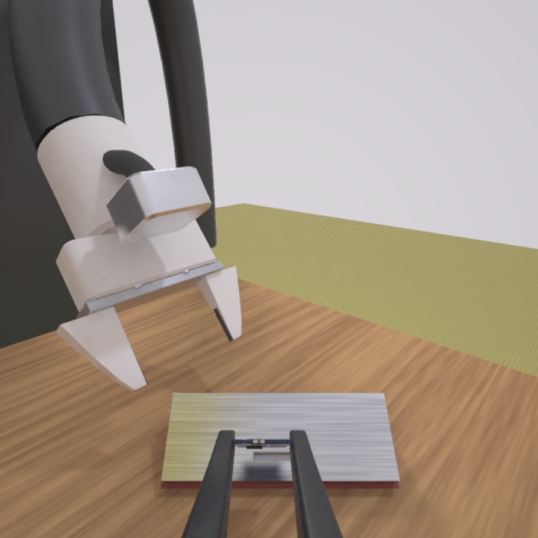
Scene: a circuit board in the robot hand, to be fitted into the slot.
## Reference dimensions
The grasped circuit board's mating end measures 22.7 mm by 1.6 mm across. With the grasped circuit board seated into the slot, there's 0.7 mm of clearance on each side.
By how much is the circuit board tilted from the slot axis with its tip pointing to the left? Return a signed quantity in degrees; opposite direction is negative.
0

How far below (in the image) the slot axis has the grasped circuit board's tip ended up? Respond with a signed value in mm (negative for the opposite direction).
0.1

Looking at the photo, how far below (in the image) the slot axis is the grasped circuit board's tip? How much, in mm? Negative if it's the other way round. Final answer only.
0.1

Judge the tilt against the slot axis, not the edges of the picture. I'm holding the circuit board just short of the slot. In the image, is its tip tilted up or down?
Up

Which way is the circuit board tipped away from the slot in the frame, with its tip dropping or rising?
rising

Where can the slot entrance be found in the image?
(276, 455)

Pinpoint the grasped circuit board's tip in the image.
(262, 445)

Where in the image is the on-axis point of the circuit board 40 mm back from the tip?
(262, 441)

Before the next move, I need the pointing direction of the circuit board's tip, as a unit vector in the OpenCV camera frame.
[-0.01, 0.44, 0.90]

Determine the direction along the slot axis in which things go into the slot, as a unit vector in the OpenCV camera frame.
[-0.01, 0.59, 0.81]

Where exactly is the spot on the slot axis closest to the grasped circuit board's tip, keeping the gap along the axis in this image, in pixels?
(277, 445)

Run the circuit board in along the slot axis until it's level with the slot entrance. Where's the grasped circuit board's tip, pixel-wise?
(262, 455)

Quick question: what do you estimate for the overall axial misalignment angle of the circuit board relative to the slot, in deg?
10°
